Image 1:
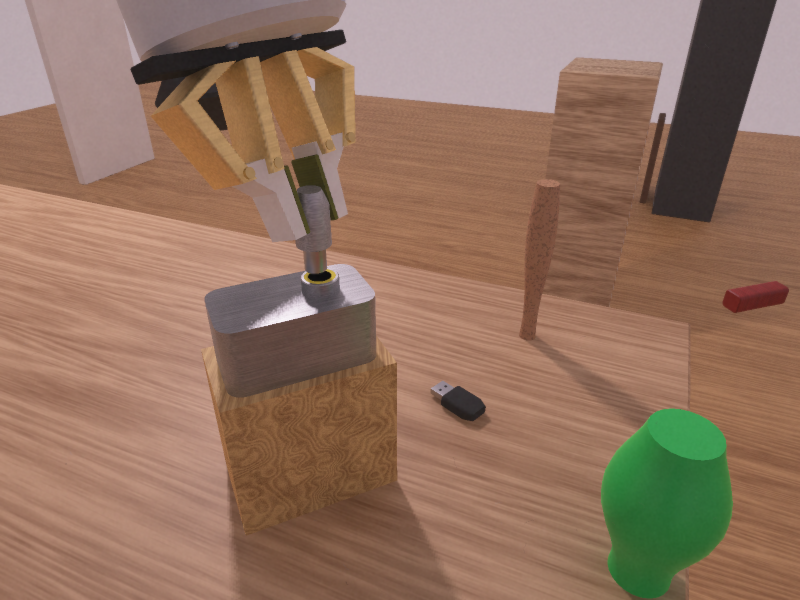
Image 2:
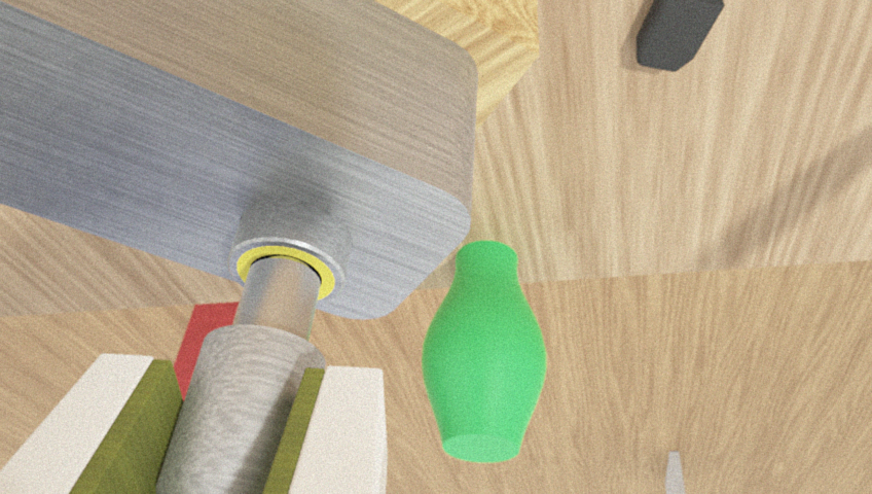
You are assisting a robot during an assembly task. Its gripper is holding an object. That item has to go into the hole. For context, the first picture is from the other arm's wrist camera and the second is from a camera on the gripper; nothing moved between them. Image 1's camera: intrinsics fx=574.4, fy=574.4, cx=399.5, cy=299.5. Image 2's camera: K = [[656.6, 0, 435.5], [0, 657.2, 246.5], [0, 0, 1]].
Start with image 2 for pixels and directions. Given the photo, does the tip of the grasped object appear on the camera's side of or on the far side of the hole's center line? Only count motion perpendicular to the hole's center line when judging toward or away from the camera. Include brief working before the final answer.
Image 2: tip at (287,270), hole at (286,275)
Image 1: tip at (316,271), hole at (319,276)
Let g be the gap along the axis, d the offset away from image 2's camera, and s the offset to the right in image 2
s ≈ -0.1 mm
In image 2 it looks -0.7 mm out along the axis: 0.84 g + 0.54 d = -0.7
In image 1 it looks 2.3 mm out along the axis: 0.88 g - 0.42 d + 0.21 s = 2.3
Solving: g = 1.2 mm, d = -3.1 mm
So: Camera's side
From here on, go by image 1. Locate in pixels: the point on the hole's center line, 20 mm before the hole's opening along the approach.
(316,236)
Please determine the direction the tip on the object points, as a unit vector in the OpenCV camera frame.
[0.00, 0.86, 0.52]
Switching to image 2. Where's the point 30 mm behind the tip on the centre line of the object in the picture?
(234,476)
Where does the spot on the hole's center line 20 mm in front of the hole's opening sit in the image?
(254,399)
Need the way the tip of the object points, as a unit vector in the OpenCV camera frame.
[0.07, -0.79, 0.61]
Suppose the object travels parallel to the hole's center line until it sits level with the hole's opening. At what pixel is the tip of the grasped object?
(288,264)
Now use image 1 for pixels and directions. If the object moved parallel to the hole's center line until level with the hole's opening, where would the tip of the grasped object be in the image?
(316,273)
